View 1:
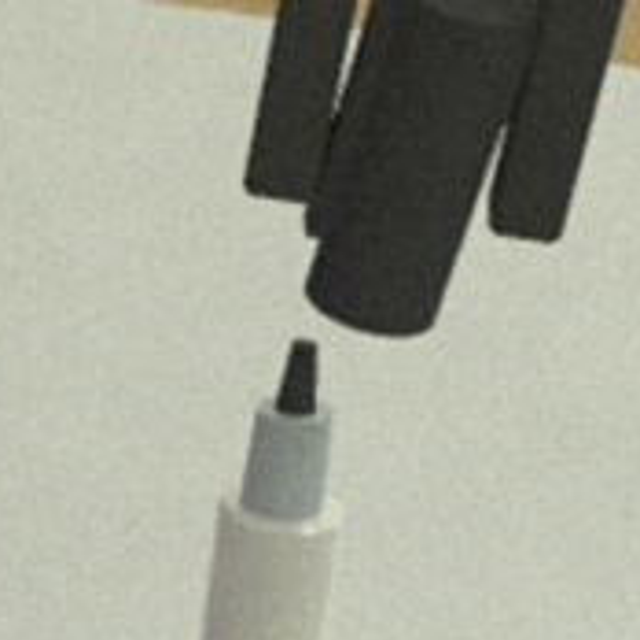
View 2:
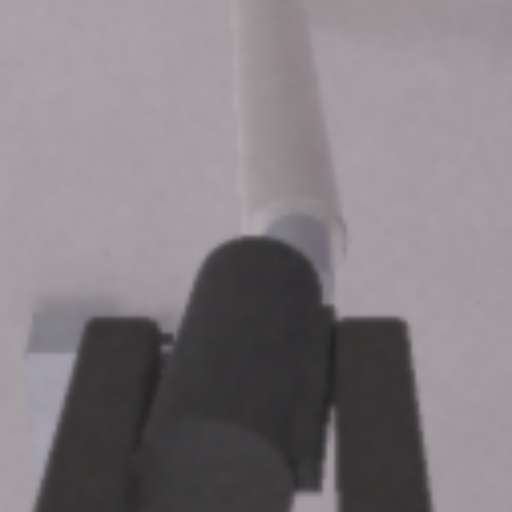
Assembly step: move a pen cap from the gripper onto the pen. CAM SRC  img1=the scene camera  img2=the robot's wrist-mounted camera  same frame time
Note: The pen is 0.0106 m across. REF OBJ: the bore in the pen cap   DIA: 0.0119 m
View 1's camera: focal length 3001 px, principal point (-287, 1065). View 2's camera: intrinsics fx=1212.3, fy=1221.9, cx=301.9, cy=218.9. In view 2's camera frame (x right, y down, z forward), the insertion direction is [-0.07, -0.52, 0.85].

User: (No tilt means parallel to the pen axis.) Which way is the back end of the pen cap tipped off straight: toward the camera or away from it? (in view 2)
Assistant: The back end is tipped toward the camera.
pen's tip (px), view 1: (304, 343)
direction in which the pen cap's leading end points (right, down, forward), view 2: [0.09, -0.45, 0.89]

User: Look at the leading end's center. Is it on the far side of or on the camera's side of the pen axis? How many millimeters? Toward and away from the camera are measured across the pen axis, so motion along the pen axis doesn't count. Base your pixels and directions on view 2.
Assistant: camera's side, 13.7 mm
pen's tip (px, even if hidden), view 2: (305, 327)
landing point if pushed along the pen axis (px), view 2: (256, 246)
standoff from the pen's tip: 10.3 mm

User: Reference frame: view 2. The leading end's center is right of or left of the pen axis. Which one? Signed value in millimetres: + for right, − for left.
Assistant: -5.6

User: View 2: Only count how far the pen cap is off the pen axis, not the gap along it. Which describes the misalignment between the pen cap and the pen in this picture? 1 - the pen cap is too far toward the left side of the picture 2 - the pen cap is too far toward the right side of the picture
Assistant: 1
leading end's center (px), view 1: (368, 305)

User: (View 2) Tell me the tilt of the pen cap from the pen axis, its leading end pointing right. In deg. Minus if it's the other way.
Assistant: 9

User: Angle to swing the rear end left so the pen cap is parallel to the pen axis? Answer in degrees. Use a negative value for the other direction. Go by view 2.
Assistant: -9
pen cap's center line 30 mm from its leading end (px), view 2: (223, 442)
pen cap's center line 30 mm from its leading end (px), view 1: (451, 57)
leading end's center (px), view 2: (258, 292)
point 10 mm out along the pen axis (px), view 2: (311, 374)
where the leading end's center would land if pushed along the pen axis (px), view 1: (355, 389)
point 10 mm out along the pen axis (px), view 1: (316, 263)

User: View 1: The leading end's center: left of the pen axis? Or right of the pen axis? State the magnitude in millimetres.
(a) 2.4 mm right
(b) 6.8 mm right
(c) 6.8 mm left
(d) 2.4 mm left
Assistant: b

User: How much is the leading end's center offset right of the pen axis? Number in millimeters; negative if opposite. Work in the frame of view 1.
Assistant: 6.8

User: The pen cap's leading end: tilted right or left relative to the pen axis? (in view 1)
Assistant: left
